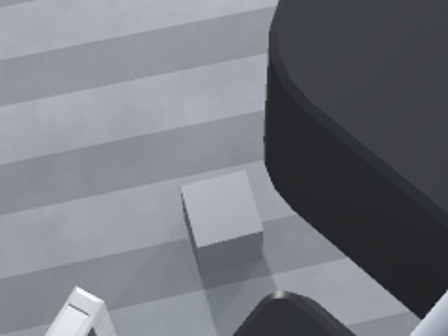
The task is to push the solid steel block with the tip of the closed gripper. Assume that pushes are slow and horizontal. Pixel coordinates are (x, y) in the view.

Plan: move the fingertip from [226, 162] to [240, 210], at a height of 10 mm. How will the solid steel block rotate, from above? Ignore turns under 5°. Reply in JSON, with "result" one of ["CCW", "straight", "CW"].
{"result": "CW"}
